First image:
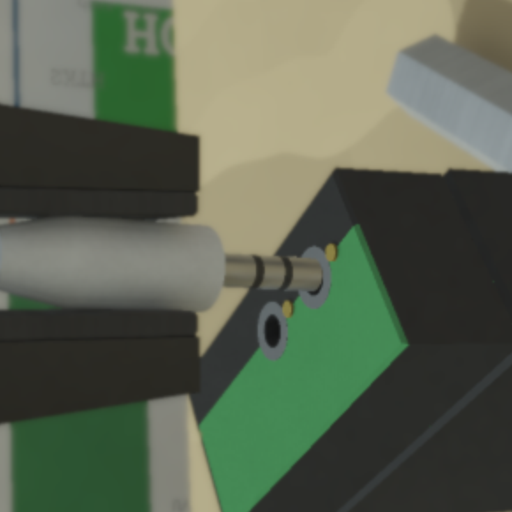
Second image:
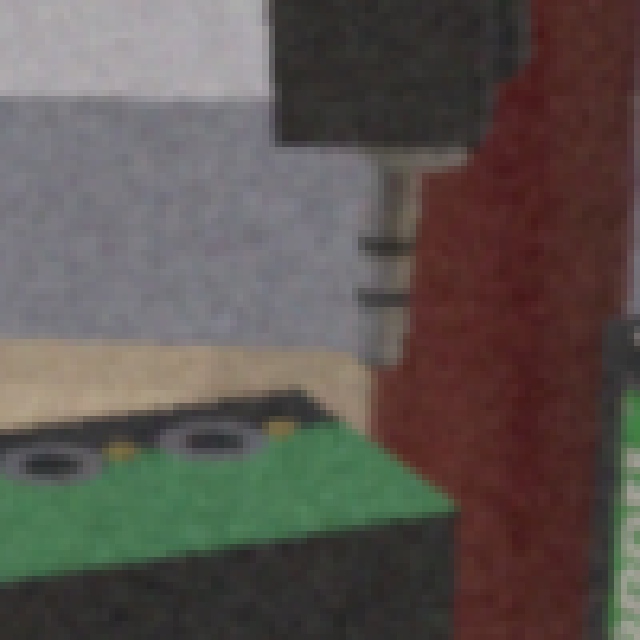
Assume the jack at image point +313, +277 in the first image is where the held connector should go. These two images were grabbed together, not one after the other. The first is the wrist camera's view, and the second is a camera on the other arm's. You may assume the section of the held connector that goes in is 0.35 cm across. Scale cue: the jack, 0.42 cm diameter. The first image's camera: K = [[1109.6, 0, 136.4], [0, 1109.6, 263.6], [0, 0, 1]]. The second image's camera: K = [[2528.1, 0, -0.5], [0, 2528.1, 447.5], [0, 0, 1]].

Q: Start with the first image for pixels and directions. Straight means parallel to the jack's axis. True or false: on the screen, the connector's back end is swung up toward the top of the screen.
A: True
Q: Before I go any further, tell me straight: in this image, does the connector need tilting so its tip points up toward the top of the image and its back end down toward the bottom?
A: Yes
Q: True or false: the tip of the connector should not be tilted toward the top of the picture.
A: False
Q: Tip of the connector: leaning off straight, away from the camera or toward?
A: Away
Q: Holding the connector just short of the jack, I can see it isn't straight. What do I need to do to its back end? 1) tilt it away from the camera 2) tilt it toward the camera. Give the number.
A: 1
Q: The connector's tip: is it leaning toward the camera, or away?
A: away
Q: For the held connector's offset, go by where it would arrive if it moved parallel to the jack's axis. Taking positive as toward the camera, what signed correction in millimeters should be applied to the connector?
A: -10.6 mm
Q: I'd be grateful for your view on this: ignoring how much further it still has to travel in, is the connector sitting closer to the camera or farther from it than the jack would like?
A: closer
